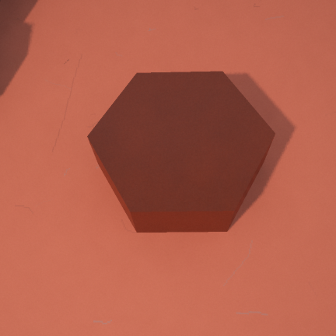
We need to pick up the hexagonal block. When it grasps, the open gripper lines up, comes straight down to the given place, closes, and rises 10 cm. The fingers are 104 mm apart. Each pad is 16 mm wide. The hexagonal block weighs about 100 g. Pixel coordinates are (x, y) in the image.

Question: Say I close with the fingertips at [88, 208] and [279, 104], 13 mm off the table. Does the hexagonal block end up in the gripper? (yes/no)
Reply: yes
